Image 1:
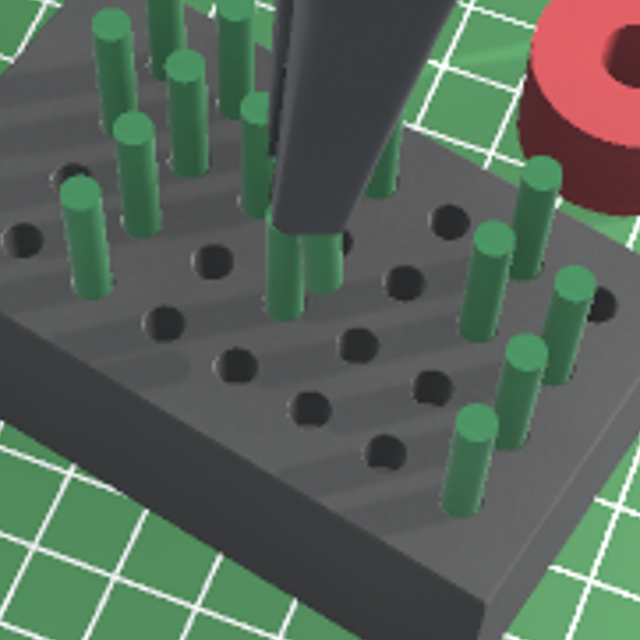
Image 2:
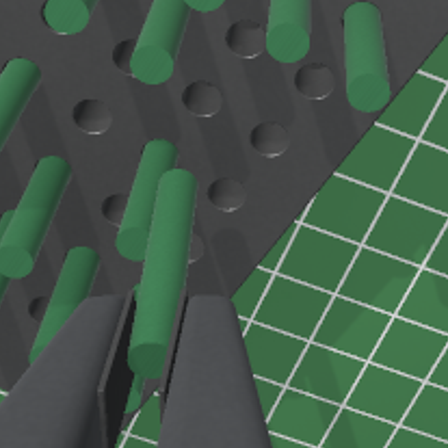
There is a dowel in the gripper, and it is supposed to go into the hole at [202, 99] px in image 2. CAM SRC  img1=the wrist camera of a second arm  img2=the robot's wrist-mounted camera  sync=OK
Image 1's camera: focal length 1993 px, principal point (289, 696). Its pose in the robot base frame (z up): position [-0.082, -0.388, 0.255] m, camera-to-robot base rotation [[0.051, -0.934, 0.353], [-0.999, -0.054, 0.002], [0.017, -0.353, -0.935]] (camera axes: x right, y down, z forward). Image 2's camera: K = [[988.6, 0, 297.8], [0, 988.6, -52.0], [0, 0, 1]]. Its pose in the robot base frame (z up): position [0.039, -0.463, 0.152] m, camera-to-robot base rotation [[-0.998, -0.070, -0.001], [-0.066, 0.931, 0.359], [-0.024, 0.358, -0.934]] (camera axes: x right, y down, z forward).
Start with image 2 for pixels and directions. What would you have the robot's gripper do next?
Swing the dowel's tail end 3° left and 3° to the near side, pivoting on its tip. Shift the dowel 0.5 mm right and 5.1 mm to the near side. Then guide it straight in.
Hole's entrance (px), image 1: (357, 345)
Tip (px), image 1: (322, 277)
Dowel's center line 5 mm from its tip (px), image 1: (321, 255)
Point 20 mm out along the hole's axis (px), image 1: (365, 258)
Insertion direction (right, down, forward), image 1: [-0.02, 0.35, 0.94]
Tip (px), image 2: (178, 184)
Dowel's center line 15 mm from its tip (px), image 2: (165, 268)
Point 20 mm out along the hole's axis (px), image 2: (183, 182)
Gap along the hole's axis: 13.4 mm
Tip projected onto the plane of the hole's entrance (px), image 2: (191, 129)
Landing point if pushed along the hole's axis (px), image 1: (319, 334)
